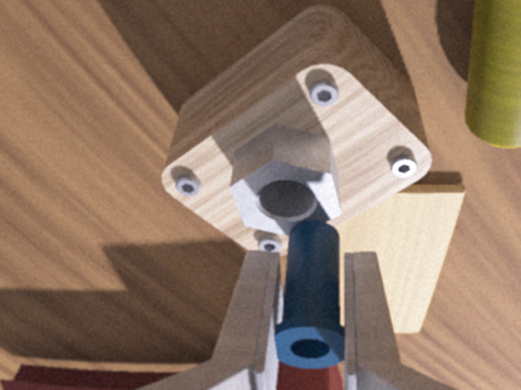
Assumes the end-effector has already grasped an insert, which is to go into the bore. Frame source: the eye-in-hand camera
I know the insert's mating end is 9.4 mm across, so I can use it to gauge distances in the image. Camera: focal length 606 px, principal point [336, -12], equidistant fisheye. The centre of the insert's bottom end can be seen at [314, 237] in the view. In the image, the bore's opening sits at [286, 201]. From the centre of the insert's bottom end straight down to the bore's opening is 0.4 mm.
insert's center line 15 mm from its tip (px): [311, 302]
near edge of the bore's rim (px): [285, 182]
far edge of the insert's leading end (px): [313, 254]
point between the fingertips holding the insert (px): [312, 283]
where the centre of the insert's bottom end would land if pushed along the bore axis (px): [314, 236]
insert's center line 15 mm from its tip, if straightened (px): [315, 304]
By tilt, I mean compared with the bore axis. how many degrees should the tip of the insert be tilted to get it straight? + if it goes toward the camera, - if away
+2.2°
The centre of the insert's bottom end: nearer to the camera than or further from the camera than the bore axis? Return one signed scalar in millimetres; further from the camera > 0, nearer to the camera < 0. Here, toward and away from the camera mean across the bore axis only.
9.2
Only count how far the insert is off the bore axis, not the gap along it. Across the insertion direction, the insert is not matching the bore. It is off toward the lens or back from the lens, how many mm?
Back from the lens, 9.2 mm.
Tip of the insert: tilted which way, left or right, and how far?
2.3° to the right
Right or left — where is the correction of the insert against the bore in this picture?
Left
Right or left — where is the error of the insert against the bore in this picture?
Right
